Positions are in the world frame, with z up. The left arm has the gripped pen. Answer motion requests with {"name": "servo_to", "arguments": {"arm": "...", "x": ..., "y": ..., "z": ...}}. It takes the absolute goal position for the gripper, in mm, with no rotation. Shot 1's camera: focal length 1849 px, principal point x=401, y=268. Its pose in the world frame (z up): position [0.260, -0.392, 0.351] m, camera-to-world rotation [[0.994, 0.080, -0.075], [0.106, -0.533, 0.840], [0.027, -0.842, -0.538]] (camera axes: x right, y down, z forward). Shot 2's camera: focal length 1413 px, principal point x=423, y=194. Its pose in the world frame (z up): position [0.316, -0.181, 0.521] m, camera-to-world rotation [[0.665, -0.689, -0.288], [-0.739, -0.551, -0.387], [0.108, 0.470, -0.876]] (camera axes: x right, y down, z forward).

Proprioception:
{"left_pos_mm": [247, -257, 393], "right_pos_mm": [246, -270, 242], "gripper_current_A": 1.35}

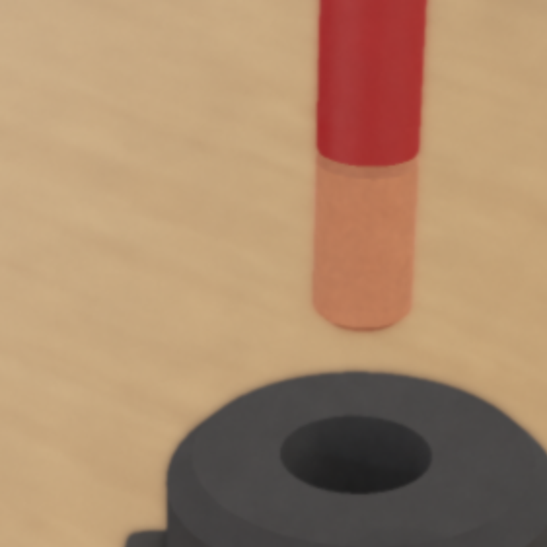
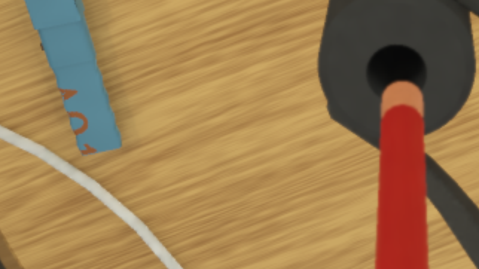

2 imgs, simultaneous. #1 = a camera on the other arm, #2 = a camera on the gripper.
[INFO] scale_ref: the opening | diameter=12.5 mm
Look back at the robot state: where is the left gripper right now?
[247, -257, 393]
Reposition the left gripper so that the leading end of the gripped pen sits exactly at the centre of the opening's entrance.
{"name": "servo_to", "arguments": {"arm": "left", "x": 247, "y": -257, "z": 380}}
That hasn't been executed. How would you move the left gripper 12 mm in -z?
{"name": "servo_to", "arguments": {"arm": "left", "x": 247, "y": -257, "z": 381}}
